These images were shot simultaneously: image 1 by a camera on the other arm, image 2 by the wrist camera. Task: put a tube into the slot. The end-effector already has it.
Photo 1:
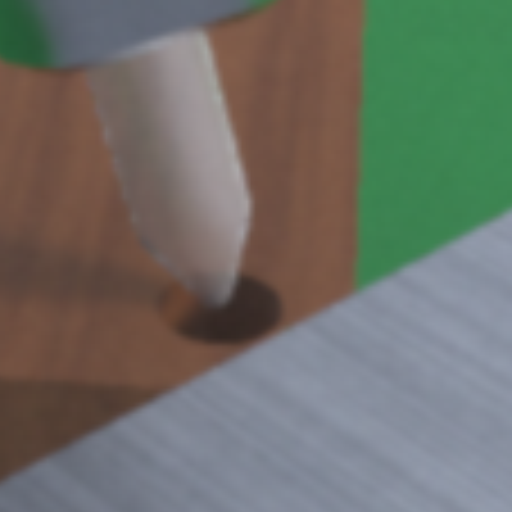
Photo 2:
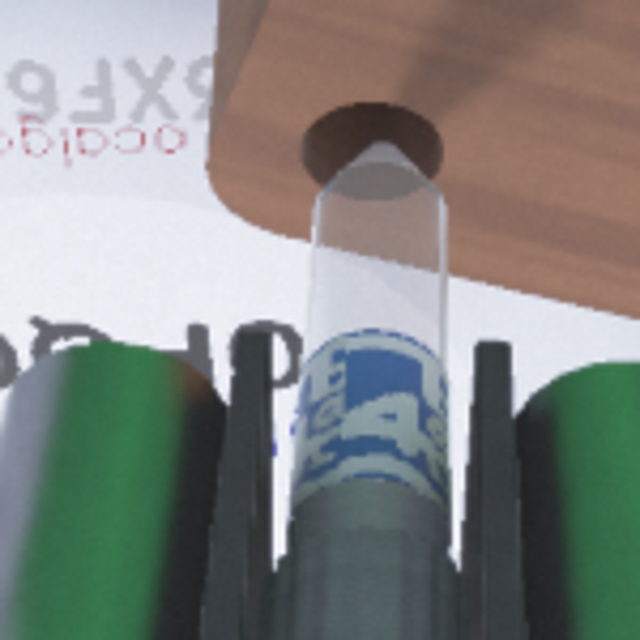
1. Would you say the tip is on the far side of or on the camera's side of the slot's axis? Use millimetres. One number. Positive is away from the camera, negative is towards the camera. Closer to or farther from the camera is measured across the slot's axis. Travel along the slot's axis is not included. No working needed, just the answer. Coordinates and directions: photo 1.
0.6
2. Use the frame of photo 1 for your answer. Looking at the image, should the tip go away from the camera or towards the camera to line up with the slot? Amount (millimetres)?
towards, 0.6 mm
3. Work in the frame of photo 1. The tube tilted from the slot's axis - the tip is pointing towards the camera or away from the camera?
away
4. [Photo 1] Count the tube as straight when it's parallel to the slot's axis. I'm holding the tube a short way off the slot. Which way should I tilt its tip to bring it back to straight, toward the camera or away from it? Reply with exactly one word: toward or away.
toward
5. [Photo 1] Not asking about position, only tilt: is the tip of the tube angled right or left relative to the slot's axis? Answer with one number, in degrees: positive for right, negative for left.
14
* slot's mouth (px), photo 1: (220, 307)
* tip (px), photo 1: (215, 297)
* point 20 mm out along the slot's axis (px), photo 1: (229, 56)
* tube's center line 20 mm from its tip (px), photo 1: (148, 65)
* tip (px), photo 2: (382, 155)
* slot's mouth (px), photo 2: (372, 152)
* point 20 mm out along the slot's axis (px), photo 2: (369, 409)
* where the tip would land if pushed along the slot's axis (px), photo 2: (382, 151)
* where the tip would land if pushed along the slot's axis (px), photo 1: (215, 302)
